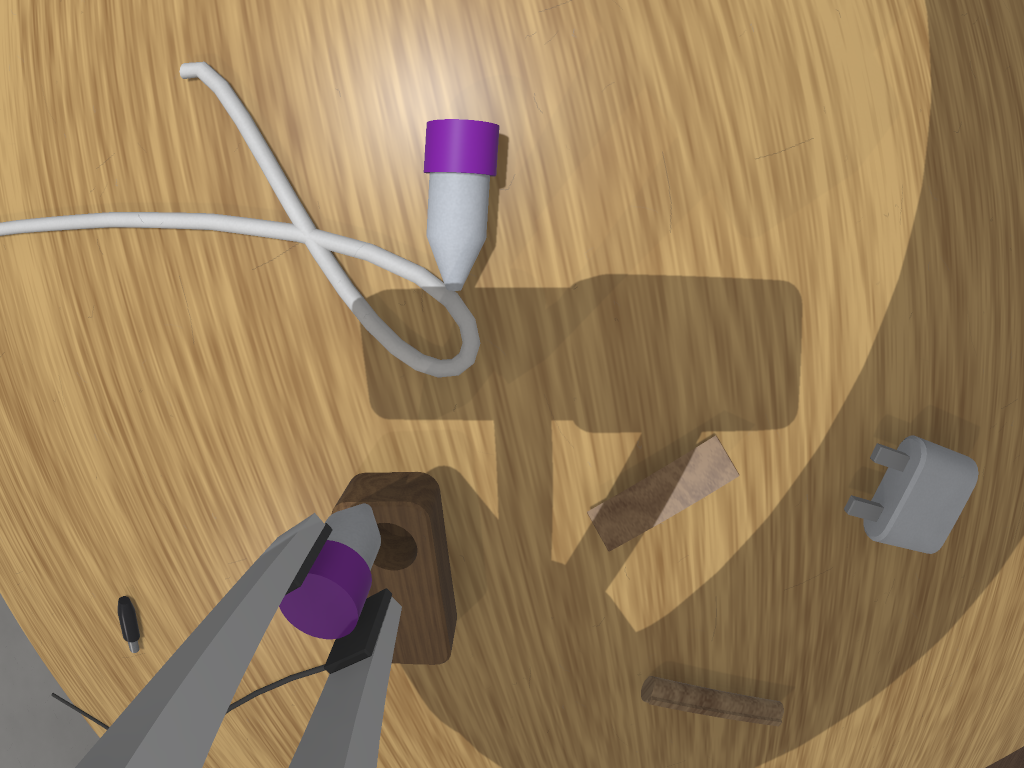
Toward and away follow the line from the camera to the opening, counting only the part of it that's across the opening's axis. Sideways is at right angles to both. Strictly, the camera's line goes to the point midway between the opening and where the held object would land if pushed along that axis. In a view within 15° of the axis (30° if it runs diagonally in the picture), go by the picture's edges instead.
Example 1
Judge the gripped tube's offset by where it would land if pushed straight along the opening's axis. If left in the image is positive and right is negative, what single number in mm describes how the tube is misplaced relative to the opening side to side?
+12 mm
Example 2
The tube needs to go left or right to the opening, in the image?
Right
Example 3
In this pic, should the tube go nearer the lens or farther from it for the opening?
Farther
